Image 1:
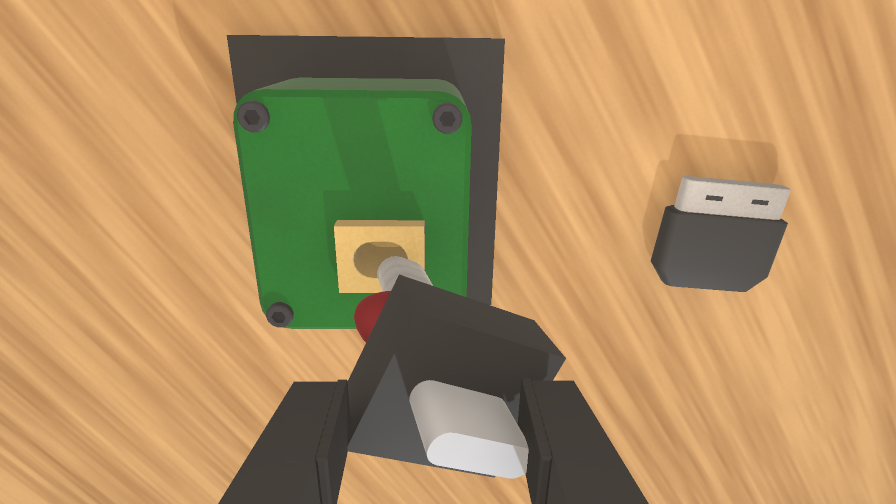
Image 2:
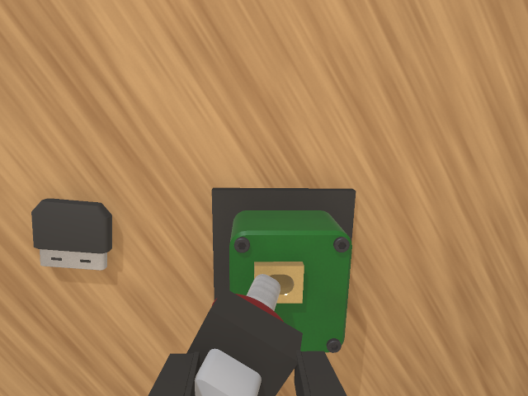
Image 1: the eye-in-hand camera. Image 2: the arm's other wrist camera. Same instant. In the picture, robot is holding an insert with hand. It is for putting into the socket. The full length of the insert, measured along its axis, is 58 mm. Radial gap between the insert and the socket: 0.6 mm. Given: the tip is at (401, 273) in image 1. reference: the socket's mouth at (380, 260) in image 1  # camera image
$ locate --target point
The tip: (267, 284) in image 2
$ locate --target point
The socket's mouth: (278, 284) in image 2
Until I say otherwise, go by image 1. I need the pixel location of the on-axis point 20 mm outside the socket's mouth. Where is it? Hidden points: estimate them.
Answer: (370, 301)

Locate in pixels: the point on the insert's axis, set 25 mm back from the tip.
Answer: (425, 328)

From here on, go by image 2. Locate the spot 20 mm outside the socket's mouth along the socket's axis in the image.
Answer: (283, 312)

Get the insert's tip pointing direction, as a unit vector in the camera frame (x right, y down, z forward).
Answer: [0.20, -0.23, 0.95]

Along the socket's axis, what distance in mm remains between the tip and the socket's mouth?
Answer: 3.2 mm

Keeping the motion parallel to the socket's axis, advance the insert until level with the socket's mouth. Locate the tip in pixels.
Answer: (267, 280)

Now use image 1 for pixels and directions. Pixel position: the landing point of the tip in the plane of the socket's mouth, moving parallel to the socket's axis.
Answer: (401, 267)

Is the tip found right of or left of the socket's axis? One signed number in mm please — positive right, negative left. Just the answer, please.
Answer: 5.3

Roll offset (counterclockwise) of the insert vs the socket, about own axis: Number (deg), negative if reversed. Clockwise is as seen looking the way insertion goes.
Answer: -26

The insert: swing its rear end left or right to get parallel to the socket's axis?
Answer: left

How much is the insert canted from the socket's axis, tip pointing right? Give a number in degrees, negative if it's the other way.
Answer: -14

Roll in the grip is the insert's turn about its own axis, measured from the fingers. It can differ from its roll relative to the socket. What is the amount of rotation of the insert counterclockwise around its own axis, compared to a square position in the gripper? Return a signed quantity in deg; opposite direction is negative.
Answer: -26

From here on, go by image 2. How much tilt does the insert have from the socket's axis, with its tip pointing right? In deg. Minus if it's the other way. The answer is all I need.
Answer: 14

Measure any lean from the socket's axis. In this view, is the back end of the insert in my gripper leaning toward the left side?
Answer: Yes
